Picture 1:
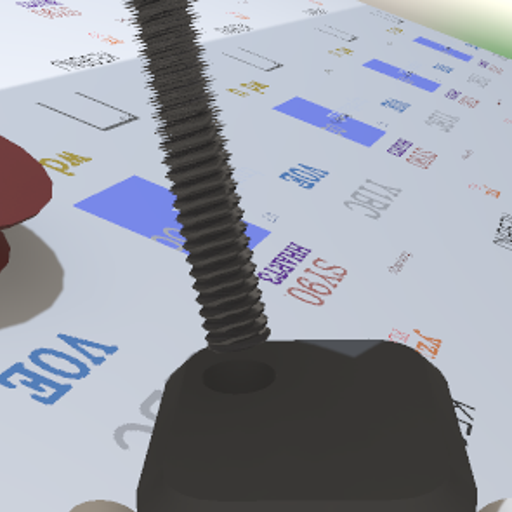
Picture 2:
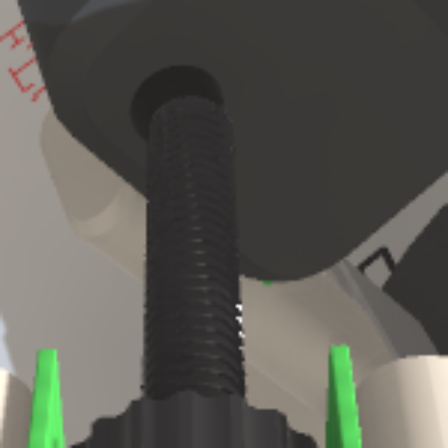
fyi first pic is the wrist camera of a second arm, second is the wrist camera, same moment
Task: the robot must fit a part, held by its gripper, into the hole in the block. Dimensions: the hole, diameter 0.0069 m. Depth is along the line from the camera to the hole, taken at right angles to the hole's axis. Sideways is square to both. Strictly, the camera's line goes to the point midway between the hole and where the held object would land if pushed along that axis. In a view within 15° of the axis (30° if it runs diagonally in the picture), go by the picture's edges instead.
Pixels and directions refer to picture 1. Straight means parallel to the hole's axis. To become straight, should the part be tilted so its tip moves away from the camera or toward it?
It should be tilted so its tip moves away from the camera.
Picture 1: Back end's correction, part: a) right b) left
a
